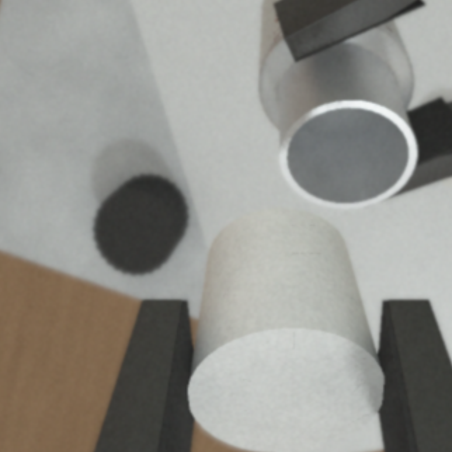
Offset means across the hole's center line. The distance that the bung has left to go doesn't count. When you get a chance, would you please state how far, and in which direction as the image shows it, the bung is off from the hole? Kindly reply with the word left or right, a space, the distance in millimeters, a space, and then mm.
left 16.8 mm

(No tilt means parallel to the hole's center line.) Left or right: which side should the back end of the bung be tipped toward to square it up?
Left

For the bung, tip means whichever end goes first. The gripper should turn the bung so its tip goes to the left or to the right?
So the tip goes to the right.
